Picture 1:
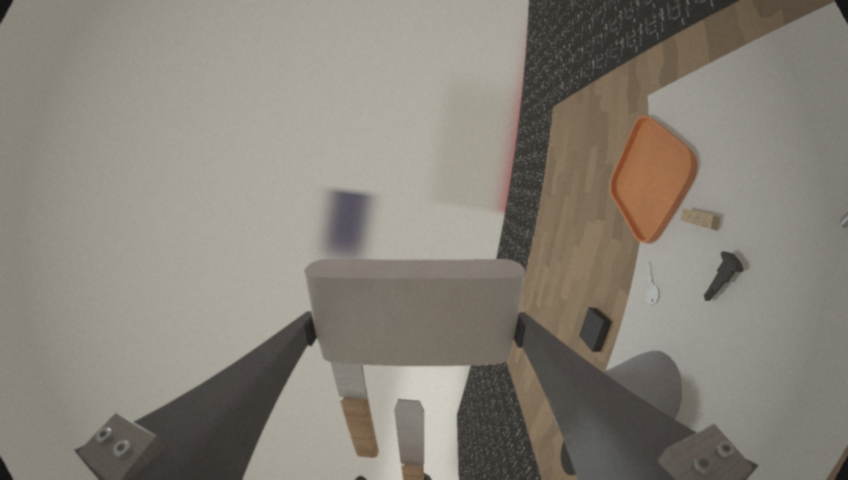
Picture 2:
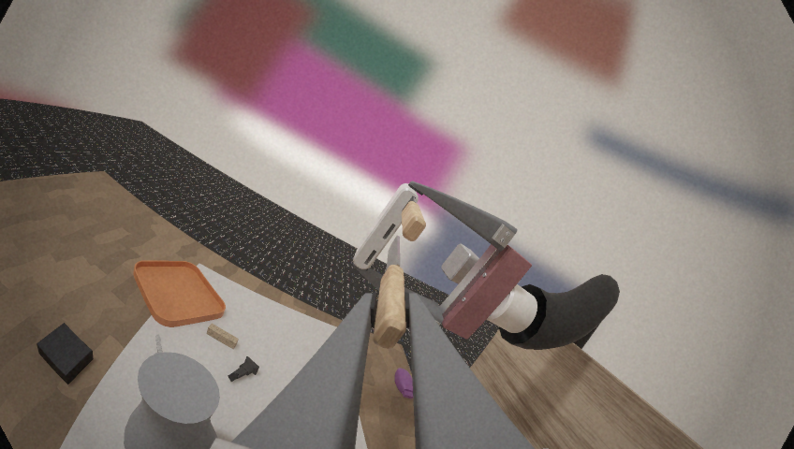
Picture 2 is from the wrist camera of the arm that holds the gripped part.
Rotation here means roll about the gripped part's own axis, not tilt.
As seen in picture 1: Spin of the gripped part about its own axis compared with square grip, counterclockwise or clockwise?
counterclockwise
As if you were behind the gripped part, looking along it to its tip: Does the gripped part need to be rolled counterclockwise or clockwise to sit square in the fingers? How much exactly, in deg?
30° counterclockwise
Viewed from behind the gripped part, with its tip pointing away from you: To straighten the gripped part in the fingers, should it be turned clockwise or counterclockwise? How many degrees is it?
30° counterclockwise
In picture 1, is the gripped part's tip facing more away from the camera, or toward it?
toward
